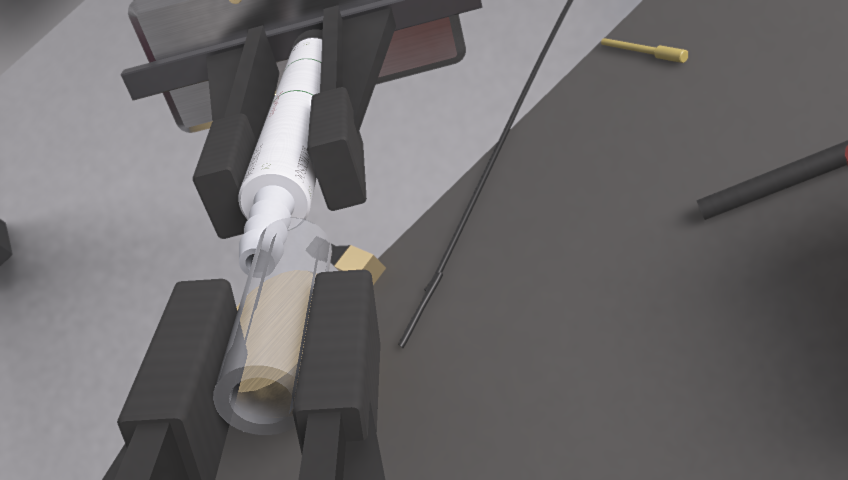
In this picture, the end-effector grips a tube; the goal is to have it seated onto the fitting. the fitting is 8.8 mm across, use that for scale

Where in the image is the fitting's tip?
(257, 263)

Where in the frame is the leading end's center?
(295, 248)

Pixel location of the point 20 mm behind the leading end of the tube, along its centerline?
(280, 313)

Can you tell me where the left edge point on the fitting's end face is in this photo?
(239, 259)

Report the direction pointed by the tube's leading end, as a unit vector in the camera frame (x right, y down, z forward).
[-0.02, -0.54, 0.84]

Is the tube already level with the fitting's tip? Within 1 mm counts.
yes

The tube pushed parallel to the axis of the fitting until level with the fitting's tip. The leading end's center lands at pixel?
(295, 247)

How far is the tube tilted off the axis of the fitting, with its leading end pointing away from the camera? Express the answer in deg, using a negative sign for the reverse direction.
0

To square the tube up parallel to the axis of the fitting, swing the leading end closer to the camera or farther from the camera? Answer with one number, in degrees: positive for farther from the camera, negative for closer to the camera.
0

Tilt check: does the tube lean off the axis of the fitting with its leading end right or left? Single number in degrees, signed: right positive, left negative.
0

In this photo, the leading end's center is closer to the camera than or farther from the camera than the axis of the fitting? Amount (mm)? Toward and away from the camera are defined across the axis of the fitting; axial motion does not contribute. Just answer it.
5.6 mm closer

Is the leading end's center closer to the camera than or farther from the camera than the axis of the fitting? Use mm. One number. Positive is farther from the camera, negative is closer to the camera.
-5.6
